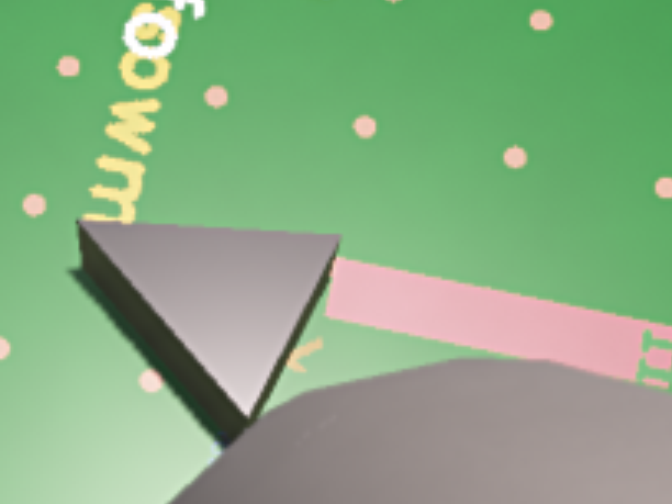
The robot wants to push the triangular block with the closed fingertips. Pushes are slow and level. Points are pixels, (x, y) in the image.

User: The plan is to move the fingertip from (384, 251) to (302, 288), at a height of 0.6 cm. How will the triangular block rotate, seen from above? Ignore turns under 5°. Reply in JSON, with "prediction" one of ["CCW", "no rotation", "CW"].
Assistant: {"prediction": "no rotation"}
